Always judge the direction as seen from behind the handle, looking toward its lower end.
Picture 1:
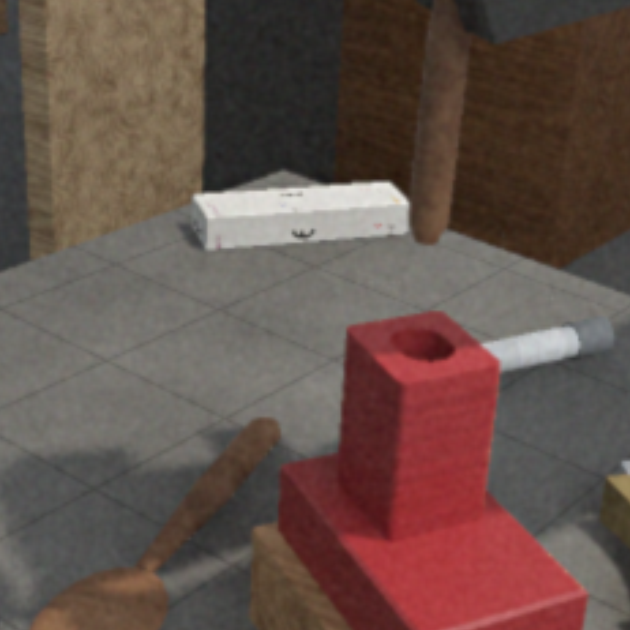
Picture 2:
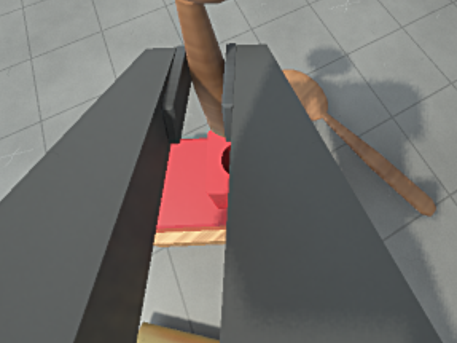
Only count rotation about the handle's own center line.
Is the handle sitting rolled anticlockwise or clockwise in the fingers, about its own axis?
Clockwise

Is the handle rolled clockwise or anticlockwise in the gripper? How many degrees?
26.1° clockwise

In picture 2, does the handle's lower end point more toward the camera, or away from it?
Away
